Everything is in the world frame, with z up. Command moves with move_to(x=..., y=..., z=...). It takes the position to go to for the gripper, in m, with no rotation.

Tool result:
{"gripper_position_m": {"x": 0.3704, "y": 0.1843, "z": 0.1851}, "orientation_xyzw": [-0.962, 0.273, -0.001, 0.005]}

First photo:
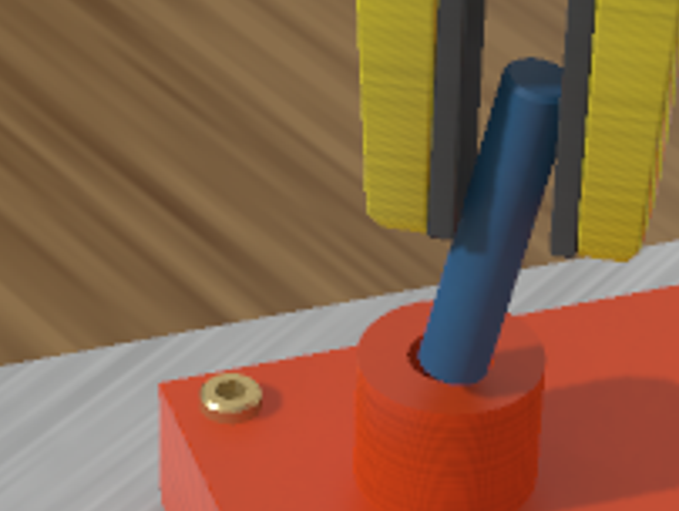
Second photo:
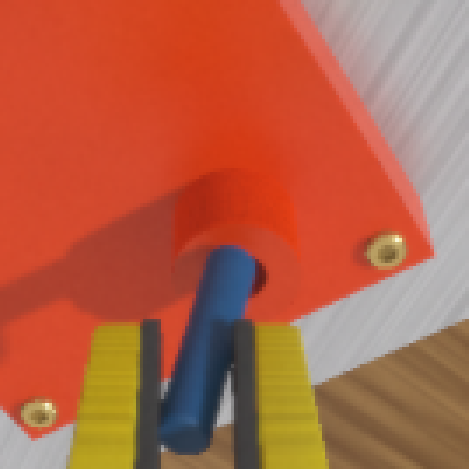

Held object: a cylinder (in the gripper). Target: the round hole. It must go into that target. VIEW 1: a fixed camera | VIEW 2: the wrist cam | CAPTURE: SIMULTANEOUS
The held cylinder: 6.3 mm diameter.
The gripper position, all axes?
{"x": 0.3704, "y": 0.1843, "z": 0.1851}
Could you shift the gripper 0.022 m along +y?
move_to(x=0.3704, y=0.2063, z=0.1851)
